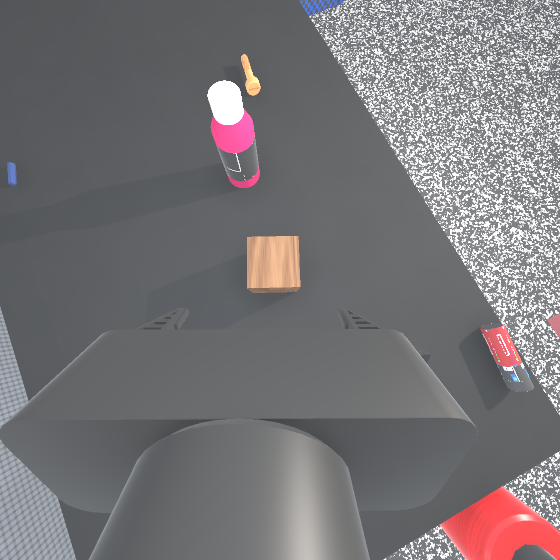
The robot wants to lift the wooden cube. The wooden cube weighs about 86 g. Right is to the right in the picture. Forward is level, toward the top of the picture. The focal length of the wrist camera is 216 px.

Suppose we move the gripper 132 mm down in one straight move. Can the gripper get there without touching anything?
No

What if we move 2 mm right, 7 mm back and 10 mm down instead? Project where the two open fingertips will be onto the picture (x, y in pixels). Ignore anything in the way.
(197, 320) and (337, 319)

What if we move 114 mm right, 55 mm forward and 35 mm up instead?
(375, 209) and (555, 210)

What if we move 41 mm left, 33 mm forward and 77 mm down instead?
(181, 279) and (277, 279)

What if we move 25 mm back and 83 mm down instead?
(220, 335) and (316, 335)
